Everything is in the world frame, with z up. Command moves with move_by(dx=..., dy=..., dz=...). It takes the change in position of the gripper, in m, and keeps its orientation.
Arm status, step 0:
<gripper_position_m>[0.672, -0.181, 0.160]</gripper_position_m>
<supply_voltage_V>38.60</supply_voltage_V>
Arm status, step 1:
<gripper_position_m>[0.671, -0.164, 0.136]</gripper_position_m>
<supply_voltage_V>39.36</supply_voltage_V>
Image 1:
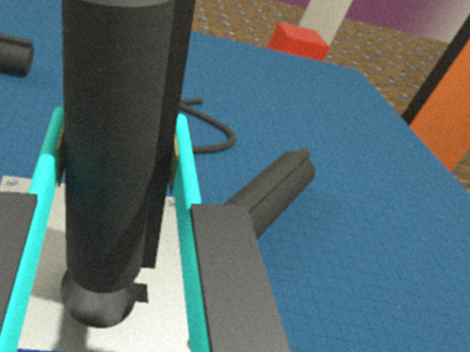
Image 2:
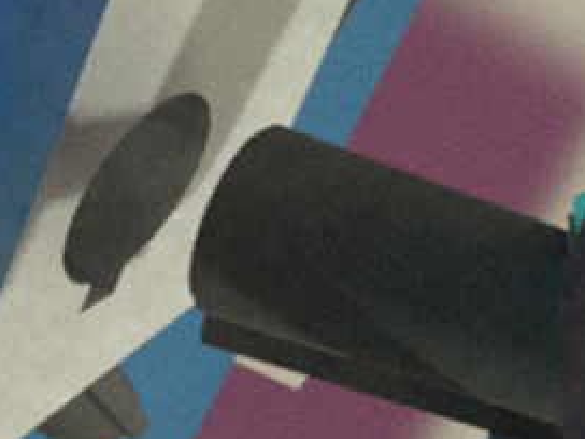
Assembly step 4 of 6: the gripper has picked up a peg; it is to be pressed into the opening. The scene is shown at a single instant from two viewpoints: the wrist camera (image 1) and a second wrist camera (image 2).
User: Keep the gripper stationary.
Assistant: move_by(dx=0.000, dy=0.000, dz=0.000)

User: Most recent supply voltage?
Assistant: 39.36 V
